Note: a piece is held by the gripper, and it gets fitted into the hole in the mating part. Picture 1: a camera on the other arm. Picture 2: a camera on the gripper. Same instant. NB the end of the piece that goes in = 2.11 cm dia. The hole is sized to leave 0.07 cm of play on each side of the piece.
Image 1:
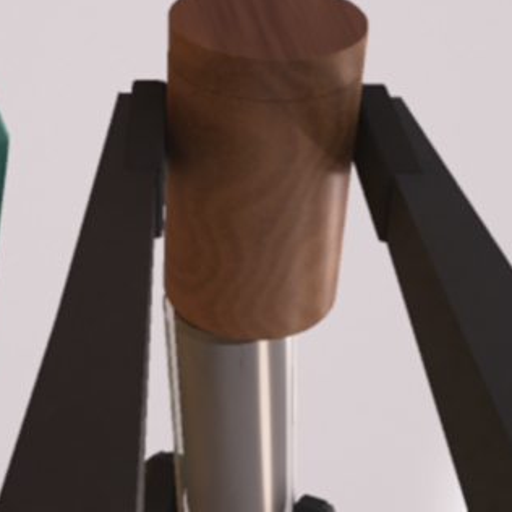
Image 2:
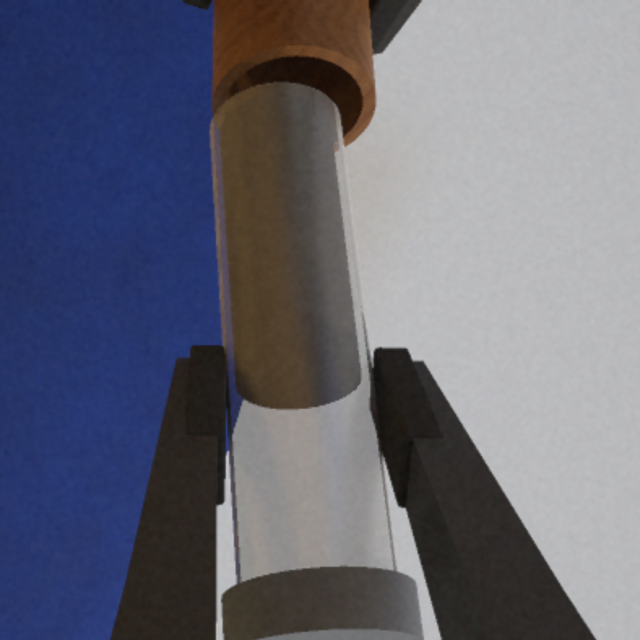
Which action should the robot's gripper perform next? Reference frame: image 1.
Tilt the piece's tail end 4° to the left, pivoting on its tip. Move the piece 3 mm to the right and 1 mm toward the viewer. Then push it straight in.
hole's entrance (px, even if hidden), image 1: (249, 282)
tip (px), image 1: (229, 294)
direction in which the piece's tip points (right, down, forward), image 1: [-0.05, -0.86, -0.50]
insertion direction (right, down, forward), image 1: [0.02, -0.87, -0.49]
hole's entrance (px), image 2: (293, 107)
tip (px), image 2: (274, 123)
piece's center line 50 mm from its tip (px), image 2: (300, 404)
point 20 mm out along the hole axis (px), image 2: (296, 205)
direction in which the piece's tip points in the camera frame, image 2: [-0.05, -0.90, 0.43]
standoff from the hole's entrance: 3 mm
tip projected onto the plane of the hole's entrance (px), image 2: (274, 107)
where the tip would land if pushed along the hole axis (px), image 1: (230, 277)
